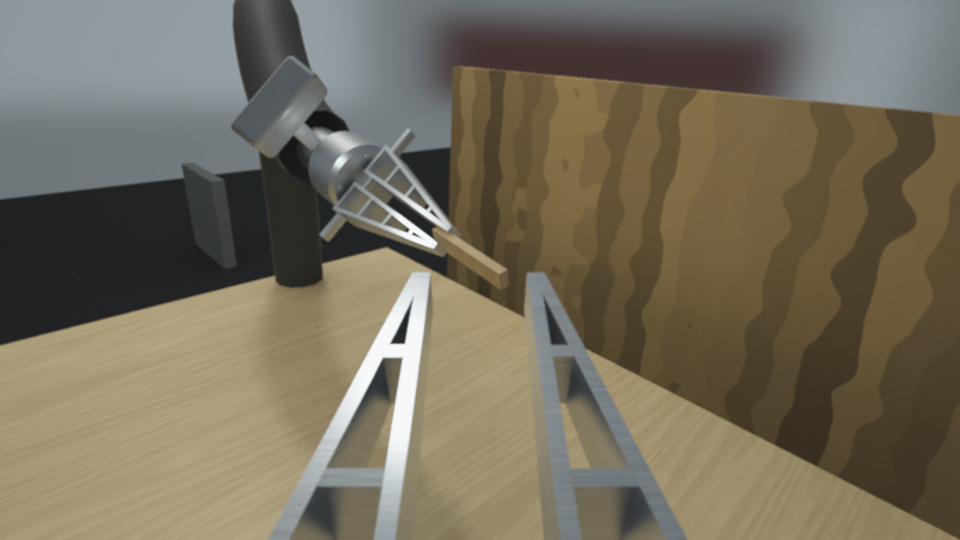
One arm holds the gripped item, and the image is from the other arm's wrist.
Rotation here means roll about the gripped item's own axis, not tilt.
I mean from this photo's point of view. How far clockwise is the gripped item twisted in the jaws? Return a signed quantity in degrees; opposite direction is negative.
32
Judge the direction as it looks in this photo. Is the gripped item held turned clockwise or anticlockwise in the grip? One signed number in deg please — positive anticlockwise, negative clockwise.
-32
